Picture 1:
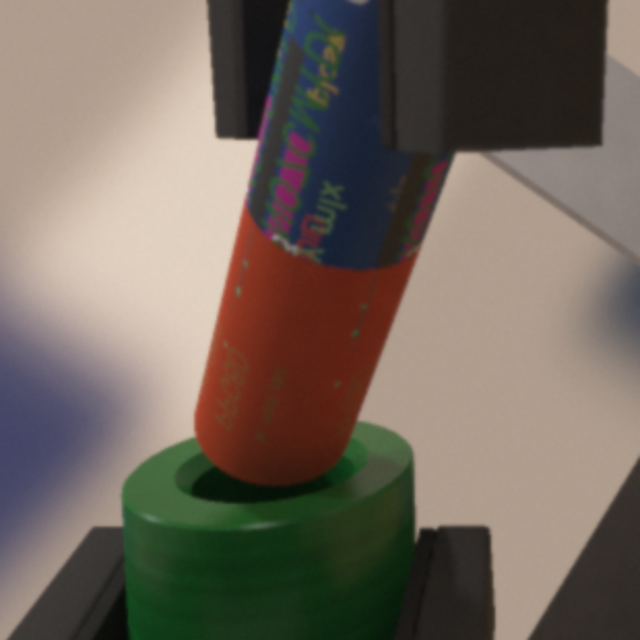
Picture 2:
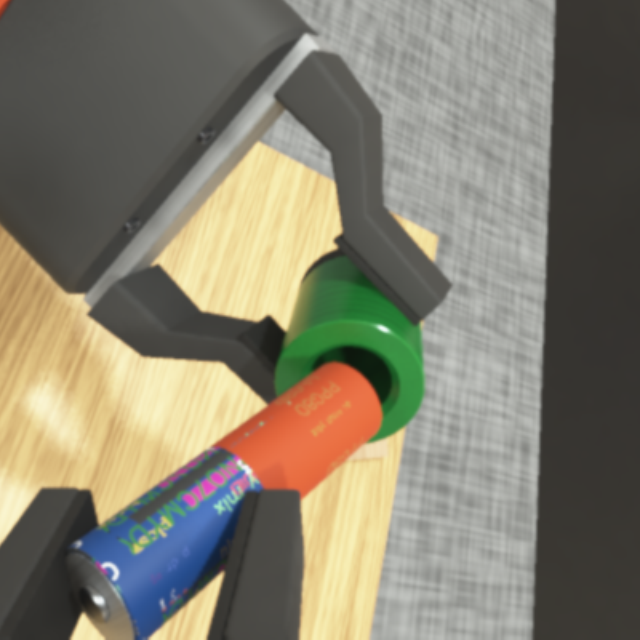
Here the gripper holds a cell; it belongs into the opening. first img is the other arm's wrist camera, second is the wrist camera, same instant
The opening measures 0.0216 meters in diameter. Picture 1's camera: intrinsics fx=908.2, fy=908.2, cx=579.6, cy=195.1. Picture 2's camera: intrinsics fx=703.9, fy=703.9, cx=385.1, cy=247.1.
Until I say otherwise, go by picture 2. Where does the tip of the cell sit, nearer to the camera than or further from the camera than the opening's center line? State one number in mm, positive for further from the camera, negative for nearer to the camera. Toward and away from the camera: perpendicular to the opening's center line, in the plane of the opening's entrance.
0.1
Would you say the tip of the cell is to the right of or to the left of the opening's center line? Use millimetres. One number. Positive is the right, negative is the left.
-0.2
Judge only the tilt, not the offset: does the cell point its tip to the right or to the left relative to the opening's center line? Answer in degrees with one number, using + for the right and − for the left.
33.8
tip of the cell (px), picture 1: (274, 423)
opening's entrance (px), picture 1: (274, 463)
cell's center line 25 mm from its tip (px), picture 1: (314, 291)
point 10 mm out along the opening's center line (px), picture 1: (271, 393)
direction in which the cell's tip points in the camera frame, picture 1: [-0.37, 0.78, 0.50]
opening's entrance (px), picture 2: (349, 386)
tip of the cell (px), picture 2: (347, 400)
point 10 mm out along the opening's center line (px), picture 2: (347, 410)
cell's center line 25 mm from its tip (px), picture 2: (277, 456)
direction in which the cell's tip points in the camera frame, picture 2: [0.57, -0.33, 0.75]
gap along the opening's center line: 5.7 mm
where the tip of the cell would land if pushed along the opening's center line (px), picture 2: (349, 386)
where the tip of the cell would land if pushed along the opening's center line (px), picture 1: (275, 463)
